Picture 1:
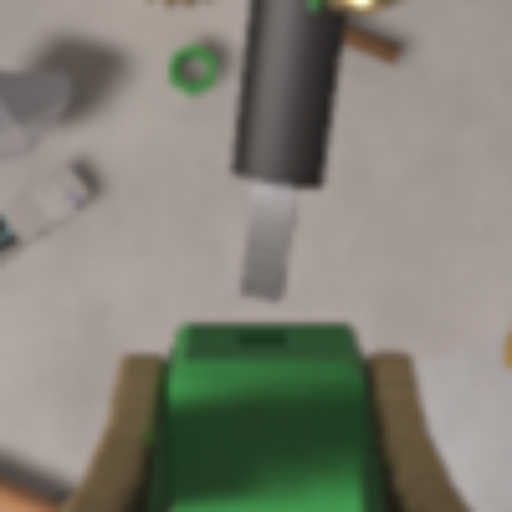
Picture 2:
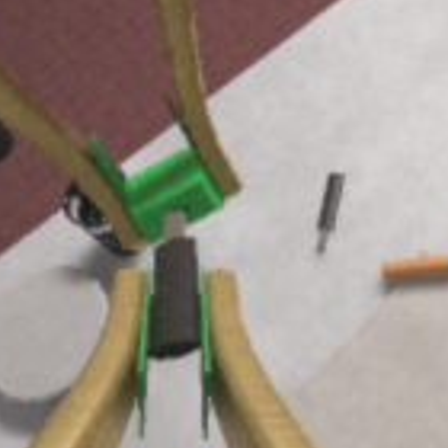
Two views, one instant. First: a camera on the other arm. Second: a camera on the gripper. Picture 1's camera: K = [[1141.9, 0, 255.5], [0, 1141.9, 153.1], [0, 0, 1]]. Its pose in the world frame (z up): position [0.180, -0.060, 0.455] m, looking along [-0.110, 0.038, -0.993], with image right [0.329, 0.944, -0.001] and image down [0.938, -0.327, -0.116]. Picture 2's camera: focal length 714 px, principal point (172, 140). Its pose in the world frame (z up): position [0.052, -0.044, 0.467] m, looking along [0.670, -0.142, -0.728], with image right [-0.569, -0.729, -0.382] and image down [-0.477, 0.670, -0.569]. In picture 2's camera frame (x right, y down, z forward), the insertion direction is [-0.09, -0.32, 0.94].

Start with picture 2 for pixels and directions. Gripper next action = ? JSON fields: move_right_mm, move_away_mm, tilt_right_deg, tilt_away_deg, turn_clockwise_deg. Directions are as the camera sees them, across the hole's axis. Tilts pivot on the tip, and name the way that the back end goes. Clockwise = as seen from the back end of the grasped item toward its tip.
{"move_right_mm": 0.9, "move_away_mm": 3.4, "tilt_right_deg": 6, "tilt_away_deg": -2, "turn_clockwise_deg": -12}
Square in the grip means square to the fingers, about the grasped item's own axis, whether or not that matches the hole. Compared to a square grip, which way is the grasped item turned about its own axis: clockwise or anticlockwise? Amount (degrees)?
Hard to tell from this view: probably between 14.0° clockwise and 31.0° anticlockwise. I'd look again from closer, or from another side.
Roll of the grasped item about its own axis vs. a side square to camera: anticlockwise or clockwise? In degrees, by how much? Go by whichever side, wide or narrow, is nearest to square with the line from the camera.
Unclear from this view: probably between 20.0° clockwise and 25.0° anticlockwise. I'd look again from closer, or from another side.
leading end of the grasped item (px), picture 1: (262, 295)
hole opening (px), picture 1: (262, 338)
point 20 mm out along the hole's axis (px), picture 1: (262, 205)
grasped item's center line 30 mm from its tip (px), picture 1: (289, 78)
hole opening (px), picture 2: (178, 212)
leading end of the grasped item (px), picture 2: (175, 215)
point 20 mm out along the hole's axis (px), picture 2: (185, 242)
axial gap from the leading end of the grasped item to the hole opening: 0.86 cm
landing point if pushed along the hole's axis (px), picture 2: (173, 203)
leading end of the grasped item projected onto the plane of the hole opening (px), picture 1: (262, 352)
